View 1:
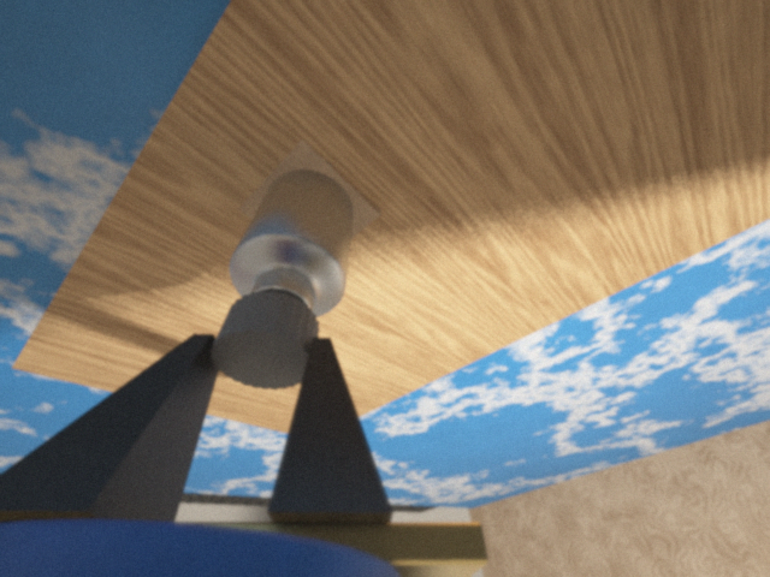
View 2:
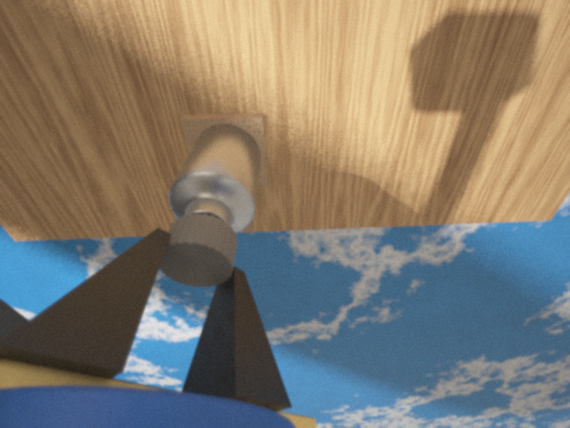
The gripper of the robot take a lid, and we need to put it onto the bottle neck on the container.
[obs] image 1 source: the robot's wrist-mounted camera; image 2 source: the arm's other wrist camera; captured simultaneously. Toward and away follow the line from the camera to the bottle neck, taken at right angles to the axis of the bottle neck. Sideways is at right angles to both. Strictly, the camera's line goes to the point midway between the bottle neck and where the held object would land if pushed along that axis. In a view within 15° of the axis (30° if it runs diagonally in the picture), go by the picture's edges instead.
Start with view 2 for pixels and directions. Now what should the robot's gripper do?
It's lined up and straight, so guide it straight on.
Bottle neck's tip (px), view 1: (279, 310)
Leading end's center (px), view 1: (275, 323)
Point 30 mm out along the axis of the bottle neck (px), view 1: (254, 391)
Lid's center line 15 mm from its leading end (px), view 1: (263, 362)
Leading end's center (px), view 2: (204, 237)
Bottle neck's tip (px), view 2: (206, 228)
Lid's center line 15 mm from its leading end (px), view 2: (195, 266)
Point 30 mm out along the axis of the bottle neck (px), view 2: (187, 288)
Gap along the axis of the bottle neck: 5 mm
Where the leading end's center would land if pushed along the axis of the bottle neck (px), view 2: (207, 228)
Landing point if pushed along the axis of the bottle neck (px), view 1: (278, 311)
